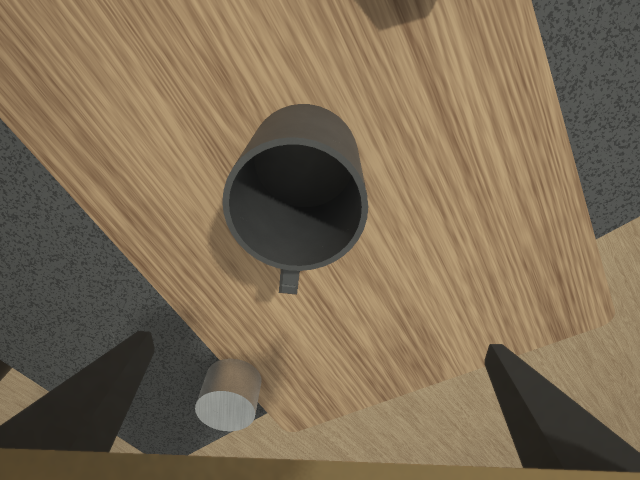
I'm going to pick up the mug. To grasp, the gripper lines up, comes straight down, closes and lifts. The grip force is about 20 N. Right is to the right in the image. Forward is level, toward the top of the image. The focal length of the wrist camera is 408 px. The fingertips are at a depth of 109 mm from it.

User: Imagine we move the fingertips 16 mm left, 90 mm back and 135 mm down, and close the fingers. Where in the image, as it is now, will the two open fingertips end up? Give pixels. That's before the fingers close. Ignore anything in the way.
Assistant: [233, 299] and [367, 304]

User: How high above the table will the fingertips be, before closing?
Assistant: 71 mm

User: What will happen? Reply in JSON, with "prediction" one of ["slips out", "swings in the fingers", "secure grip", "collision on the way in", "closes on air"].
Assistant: {"prediction": "closes on air"}

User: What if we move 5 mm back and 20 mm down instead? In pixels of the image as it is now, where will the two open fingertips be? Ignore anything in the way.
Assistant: [180, 308] and [462, 318]

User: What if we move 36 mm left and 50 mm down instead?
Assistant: [108, 245] and [344, 253]

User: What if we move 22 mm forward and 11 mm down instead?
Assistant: [153, 247] and [491, 259]

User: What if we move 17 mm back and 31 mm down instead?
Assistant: [196, 315] and [447, 324]
